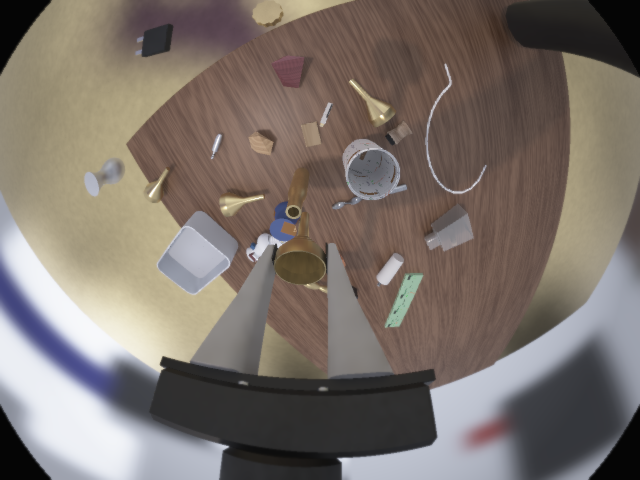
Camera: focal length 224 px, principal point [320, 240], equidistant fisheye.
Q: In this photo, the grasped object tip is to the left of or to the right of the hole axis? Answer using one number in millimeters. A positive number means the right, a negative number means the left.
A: +11

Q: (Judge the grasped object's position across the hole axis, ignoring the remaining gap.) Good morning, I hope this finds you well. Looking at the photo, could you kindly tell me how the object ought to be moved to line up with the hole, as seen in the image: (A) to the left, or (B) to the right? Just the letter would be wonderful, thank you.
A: A

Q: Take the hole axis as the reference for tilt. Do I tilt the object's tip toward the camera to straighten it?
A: No.

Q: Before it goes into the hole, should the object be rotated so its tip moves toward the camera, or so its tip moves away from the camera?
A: It should be rotated so its tip moves away from the camera.

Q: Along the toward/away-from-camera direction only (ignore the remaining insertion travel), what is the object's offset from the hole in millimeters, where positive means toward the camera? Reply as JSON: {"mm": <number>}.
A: {"mm": 8}

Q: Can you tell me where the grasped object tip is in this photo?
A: [305, 215]

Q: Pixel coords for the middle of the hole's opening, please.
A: [293, 212]

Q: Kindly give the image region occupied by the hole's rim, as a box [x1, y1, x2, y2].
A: [287, 207, 299, 217]

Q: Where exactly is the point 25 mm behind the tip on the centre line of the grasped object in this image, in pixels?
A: [303, 233]

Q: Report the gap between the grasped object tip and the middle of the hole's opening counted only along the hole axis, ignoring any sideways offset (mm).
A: 16

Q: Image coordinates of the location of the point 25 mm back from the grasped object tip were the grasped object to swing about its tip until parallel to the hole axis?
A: [303, 230]

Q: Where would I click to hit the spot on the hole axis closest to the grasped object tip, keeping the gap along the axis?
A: [291, 220]

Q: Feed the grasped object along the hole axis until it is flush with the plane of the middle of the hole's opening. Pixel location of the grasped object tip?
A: [306, 207]

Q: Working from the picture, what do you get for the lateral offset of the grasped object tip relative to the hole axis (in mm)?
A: 13
